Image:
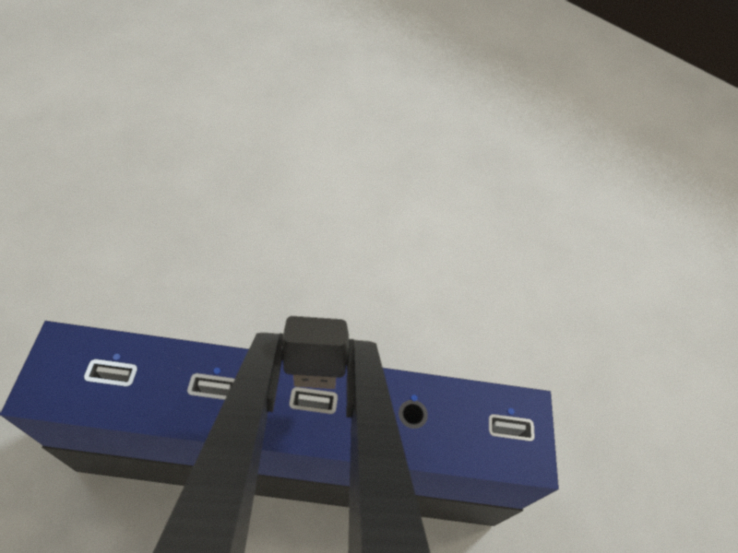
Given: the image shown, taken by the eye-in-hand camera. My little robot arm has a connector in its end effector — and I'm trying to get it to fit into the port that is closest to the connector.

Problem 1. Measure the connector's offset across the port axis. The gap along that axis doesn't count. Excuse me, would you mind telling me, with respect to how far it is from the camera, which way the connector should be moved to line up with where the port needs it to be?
Nearer the camera
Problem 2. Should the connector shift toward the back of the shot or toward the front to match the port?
Toward the front
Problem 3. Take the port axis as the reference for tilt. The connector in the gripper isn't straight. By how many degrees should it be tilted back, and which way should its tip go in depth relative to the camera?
2°, tip away from the camera
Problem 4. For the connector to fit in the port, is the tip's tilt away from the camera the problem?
No
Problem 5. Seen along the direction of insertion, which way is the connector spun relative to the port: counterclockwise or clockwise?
It's spun counterclockwise.
